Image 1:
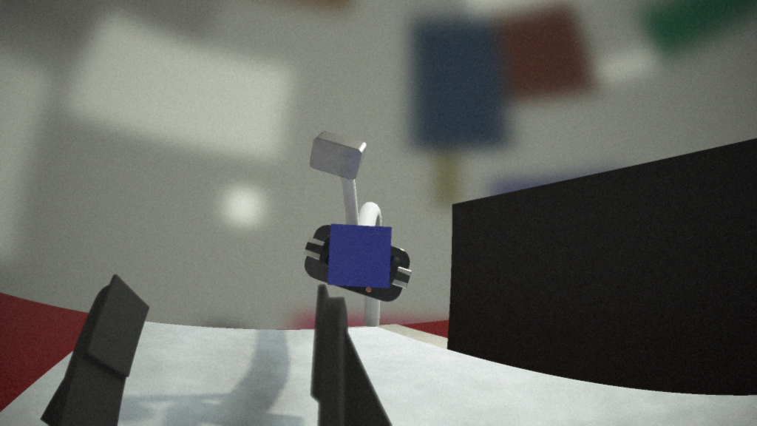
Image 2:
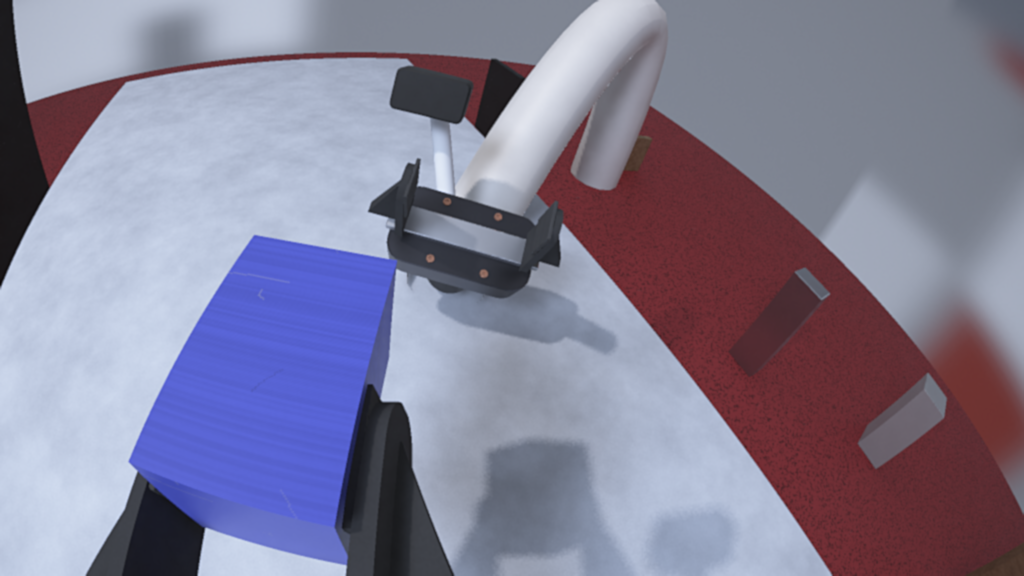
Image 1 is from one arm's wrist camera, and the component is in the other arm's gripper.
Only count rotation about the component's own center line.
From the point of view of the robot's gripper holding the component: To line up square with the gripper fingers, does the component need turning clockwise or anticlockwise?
anticlockwise

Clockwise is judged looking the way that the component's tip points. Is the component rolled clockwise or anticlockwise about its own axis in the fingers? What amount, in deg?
15.4° clockwise
